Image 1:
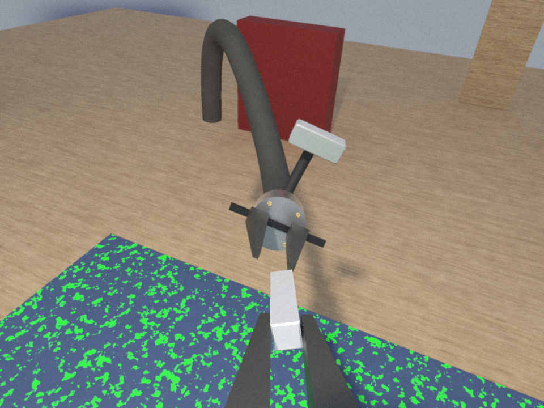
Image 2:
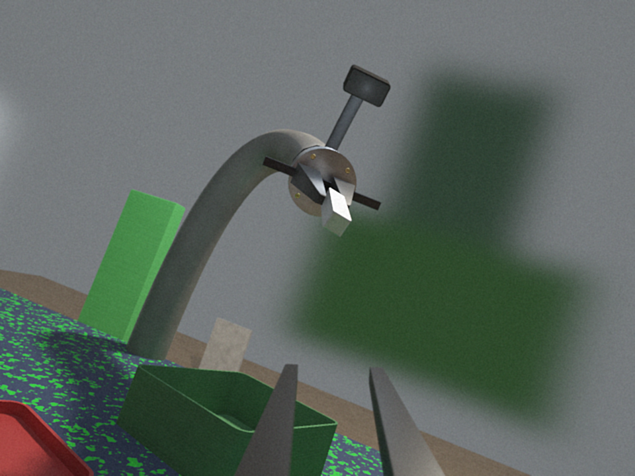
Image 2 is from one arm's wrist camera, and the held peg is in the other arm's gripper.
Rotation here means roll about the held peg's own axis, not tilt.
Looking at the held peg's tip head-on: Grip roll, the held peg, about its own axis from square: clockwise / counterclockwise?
clockwise
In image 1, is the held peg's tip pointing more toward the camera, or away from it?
away
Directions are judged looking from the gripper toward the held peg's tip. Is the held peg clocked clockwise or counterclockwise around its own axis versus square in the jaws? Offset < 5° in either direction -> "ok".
counterclockwise
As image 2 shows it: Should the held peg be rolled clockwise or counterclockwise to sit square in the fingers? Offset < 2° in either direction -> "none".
counterclockwise
